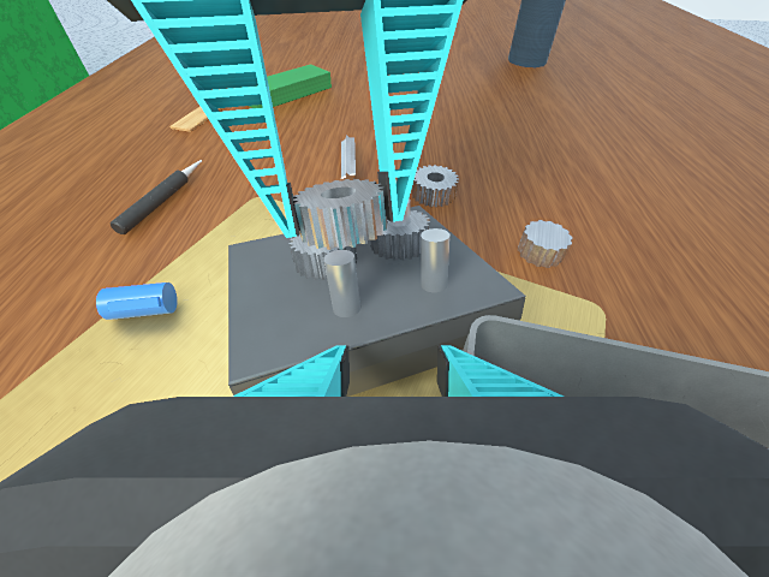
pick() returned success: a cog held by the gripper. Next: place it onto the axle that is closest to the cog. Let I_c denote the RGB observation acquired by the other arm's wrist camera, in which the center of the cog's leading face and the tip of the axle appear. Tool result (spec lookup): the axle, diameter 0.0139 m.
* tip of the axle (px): [339, 257]
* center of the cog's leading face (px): [344, 229]
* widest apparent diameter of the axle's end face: 31 px
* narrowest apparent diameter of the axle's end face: 15 px
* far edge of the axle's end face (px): [338, 250]
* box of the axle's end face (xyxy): [323, 249, 354, 265]
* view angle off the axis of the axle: 60°
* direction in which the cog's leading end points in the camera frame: [0.09, 0.84, 0.54]
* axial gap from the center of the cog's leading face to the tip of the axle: 12.9 mm
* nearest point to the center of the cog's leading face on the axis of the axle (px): [334, 231]
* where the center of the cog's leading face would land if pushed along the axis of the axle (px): [348, 255]
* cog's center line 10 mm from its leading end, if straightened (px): [341, 208]

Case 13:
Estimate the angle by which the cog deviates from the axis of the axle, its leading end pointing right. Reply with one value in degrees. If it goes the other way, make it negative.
1

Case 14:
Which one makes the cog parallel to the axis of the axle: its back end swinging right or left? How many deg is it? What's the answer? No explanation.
right, 1°

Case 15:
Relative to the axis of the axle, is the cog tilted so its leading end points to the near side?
yes

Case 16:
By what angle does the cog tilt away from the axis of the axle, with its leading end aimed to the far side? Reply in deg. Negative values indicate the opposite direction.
-3
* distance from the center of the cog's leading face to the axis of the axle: 4.2 mm
